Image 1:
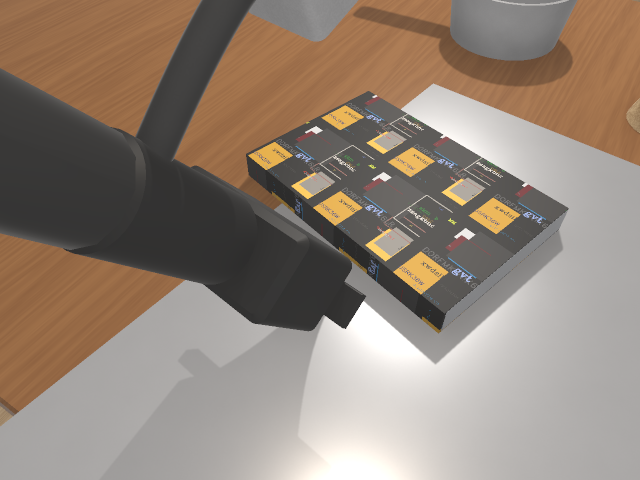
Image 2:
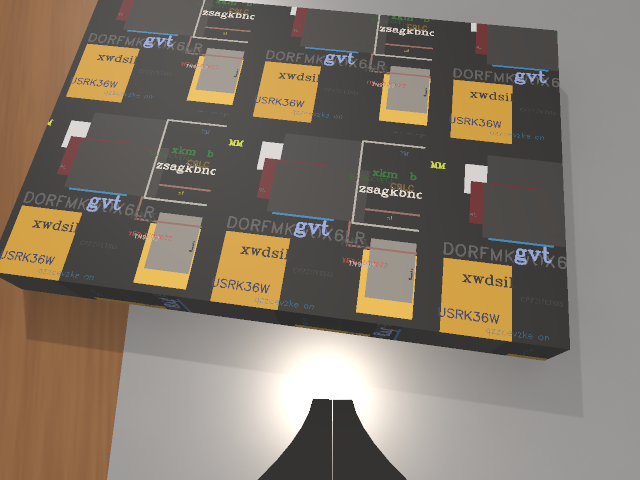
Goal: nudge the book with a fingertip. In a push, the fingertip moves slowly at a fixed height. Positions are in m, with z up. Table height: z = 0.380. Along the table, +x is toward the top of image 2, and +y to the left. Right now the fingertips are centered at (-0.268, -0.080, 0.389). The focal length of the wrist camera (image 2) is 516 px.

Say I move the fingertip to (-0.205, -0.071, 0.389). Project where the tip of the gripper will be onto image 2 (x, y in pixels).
(305, 234)

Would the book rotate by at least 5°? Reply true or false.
false
